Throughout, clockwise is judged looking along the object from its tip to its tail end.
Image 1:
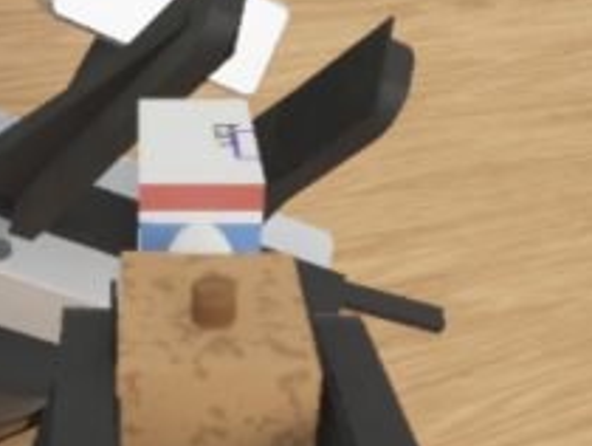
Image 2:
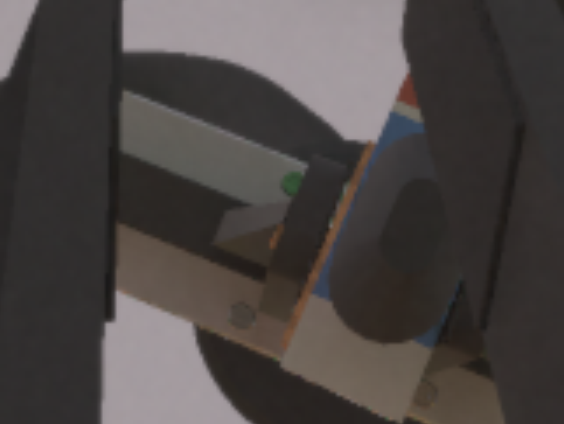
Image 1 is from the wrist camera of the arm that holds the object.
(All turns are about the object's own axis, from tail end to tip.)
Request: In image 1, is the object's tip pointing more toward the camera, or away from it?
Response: Away
